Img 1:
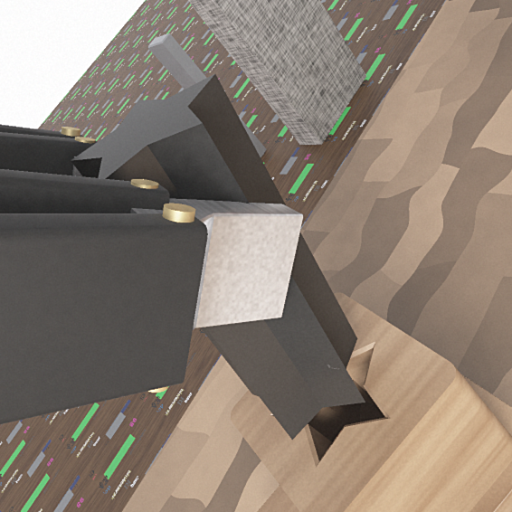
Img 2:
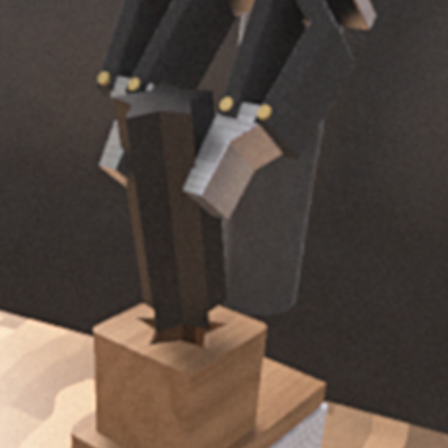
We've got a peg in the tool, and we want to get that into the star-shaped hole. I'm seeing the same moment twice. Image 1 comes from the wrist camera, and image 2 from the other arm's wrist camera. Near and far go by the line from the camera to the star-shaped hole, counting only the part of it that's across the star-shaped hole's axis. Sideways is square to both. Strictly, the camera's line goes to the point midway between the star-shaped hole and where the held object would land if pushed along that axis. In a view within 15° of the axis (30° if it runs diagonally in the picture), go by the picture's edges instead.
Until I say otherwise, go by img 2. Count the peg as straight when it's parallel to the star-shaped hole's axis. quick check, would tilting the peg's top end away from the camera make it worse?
no

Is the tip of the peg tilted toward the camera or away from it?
away

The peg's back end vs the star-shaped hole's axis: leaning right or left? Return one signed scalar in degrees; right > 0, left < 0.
-7

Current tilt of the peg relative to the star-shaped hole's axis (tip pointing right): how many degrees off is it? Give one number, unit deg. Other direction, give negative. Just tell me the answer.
7

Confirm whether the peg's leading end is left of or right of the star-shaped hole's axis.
right

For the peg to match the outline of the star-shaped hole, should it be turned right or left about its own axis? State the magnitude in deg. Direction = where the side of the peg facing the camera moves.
0 degrees

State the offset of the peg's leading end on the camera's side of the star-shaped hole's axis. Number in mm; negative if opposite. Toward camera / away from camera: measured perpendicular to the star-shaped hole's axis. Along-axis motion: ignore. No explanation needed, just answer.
0.5
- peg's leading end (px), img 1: (310, 380)
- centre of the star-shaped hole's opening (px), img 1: (329, 395)
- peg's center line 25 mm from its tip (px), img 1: (273, 324)
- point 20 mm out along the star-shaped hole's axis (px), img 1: (292, 363)
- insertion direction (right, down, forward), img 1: [0.60, 0.57, 0.56]
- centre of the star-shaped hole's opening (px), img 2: (181, 327)
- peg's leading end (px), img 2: (185, 309)
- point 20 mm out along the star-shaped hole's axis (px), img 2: (183, 283)
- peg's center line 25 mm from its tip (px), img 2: (179, 257)
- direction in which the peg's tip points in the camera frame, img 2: [0.07, 0.75, 0.65]
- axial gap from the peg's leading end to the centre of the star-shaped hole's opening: 8.6 mm
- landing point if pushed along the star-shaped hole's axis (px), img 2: (184, 328)
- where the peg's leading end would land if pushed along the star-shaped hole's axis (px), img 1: (326, 393)

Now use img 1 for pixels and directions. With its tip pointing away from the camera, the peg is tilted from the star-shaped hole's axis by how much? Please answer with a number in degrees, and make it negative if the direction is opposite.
1

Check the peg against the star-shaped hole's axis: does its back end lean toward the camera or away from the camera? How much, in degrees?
toward, 1 degree
